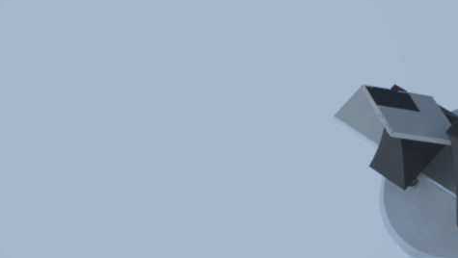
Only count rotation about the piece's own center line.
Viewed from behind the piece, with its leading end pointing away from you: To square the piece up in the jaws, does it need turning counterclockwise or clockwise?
clockwise
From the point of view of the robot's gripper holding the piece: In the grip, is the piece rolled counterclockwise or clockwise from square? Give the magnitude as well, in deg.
19° counterclockwise
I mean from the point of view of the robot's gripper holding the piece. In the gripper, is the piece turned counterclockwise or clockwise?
counterclockwise
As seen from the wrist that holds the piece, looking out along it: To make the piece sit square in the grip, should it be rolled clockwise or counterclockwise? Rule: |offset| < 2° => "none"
clockwise
